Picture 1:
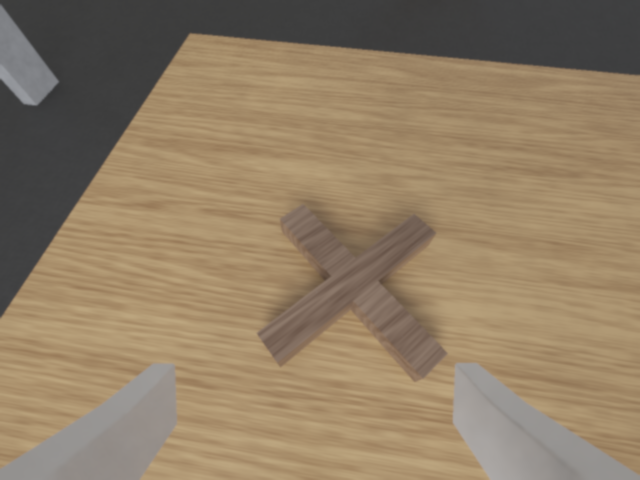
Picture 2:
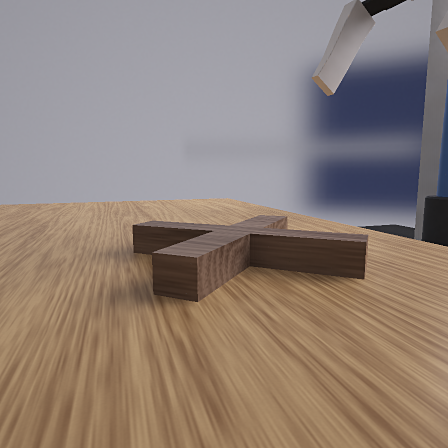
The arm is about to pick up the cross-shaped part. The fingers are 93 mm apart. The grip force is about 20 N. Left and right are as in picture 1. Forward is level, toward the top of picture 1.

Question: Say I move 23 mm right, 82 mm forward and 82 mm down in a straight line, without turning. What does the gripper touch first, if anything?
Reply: Nothing
